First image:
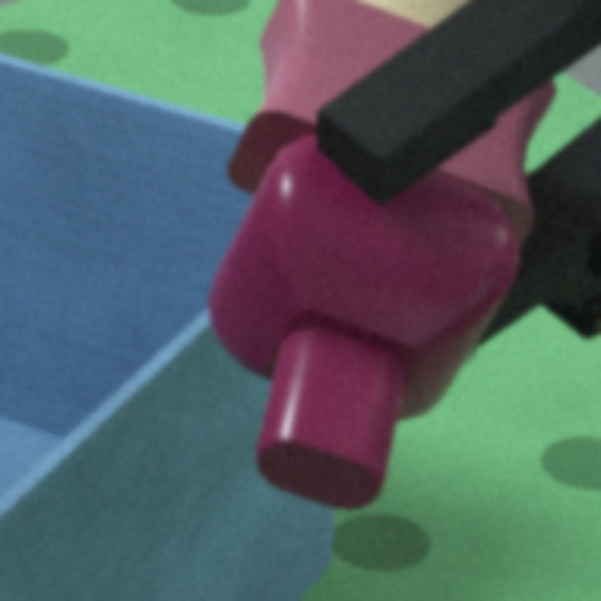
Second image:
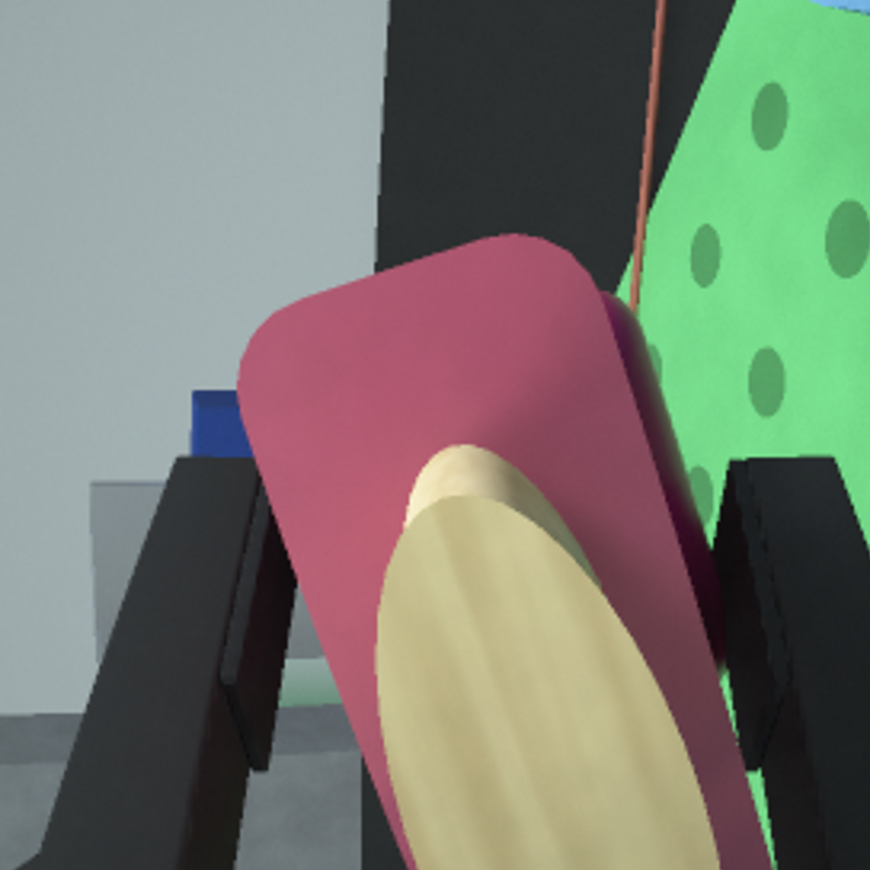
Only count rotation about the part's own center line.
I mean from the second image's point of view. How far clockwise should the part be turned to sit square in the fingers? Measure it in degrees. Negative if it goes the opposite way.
+18
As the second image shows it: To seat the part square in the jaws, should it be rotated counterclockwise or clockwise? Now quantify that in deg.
Clockwise, 18 degrees
